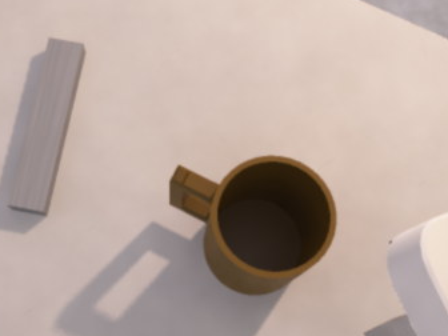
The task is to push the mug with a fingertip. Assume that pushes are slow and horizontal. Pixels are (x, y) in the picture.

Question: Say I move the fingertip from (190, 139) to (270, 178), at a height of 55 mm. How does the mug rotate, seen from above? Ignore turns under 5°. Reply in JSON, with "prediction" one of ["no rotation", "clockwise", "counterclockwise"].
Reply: {"prediction": "clockwise"}
